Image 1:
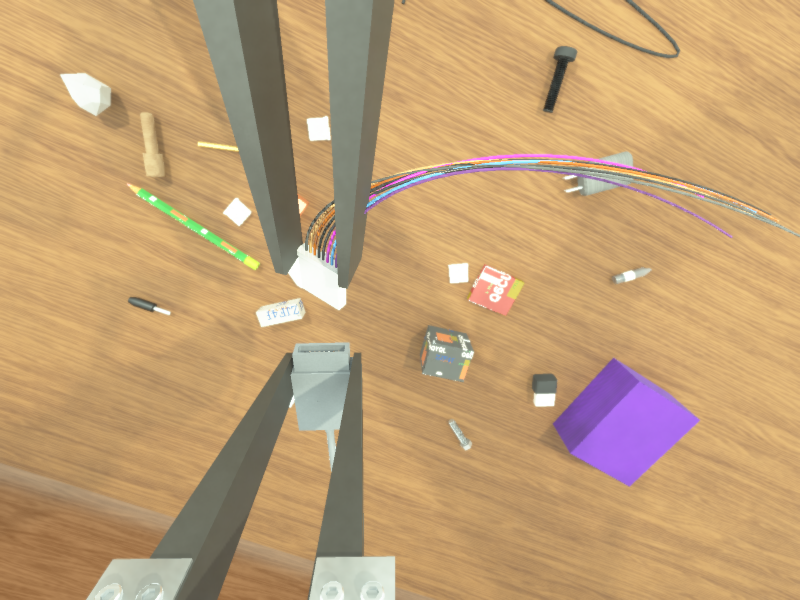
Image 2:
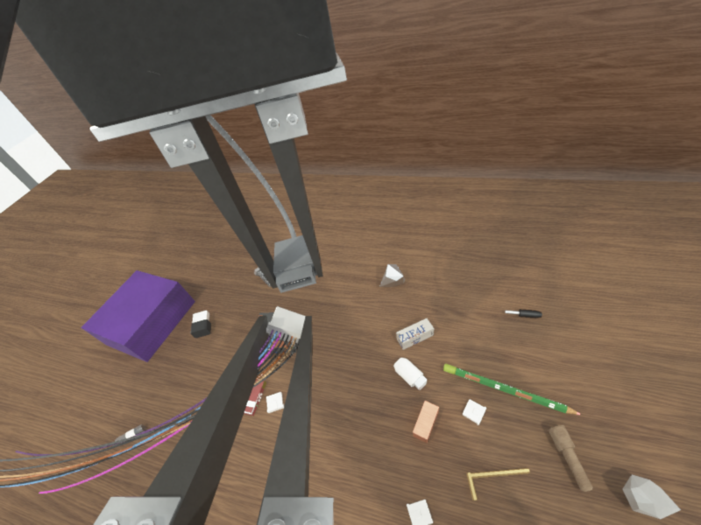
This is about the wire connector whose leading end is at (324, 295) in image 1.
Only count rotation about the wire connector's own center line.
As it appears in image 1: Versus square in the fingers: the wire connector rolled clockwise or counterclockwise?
clockwise
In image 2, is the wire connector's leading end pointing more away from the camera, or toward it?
away
